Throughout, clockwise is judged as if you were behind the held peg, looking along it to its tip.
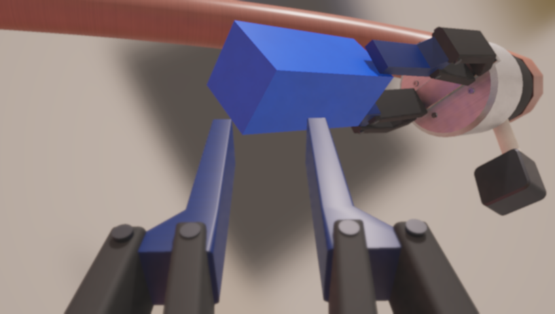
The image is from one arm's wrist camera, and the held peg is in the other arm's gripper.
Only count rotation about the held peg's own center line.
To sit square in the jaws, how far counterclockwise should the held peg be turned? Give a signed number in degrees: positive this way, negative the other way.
16.2
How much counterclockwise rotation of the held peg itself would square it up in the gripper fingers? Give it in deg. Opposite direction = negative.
16.2
